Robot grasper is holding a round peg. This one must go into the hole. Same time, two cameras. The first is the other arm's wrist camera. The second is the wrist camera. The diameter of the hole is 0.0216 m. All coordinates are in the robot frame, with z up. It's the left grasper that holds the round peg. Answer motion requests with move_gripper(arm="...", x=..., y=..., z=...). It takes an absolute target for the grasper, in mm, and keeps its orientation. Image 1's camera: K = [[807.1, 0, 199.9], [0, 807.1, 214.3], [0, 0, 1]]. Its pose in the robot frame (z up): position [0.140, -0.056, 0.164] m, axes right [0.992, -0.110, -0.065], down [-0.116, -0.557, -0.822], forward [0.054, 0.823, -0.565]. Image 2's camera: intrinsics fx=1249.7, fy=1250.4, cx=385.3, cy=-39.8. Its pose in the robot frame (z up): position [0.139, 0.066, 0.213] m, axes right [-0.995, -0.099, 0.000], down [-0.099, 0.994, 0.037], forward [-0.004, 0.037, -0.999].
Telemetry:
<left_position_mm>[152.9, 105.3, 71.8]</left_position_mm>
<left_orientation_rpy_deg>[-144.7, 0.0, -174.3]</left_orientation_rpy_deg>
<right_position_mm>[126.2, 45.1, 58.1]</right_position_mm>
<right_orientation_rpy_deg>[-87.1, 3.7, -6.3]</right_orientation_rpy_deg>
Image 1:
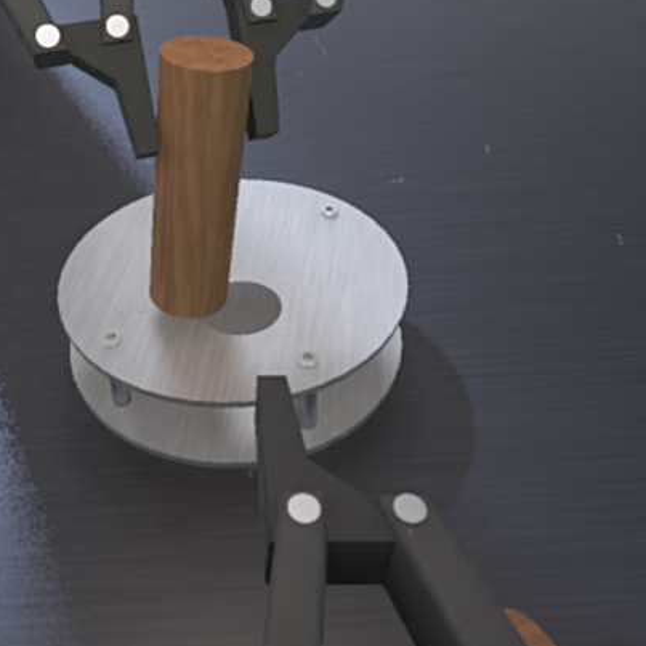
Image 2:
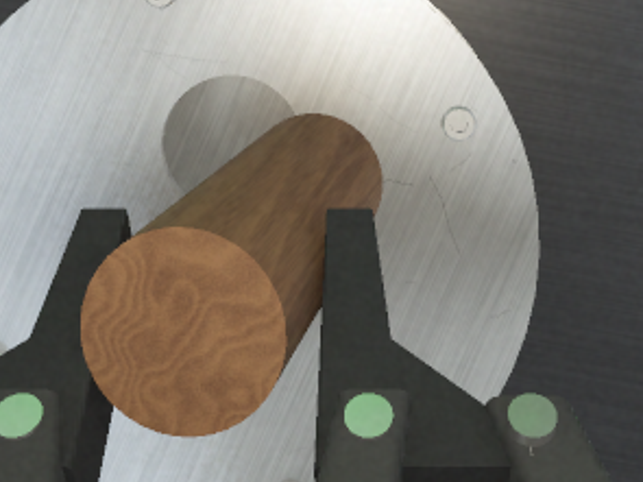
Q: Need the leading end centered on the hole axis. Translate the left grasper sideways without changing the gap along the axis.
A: move_gripper(arm="left", x=166.1, y=101.9, z=71.8)
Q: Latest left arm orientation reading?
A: [-144.7, 0.0, -174.3]
